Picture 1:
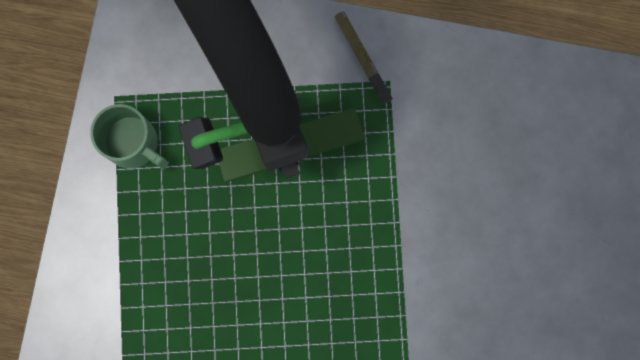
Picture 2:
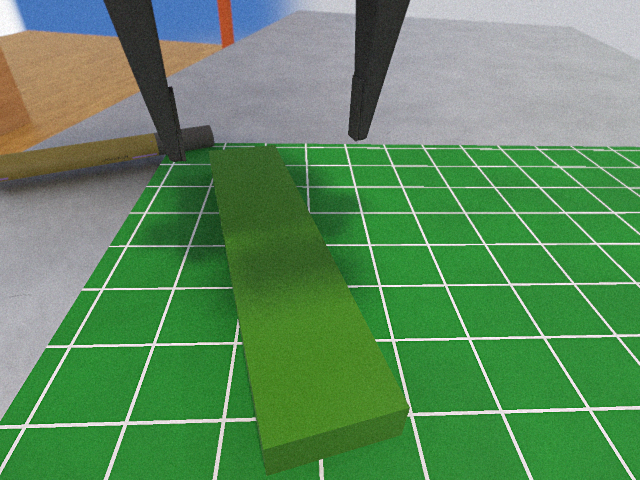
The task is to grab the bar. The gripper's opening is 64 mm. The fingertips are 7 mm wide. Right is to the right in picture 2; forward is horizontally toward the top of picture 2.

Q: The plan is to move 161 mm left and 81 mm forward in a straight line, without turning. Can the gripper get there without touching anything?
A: Yes.
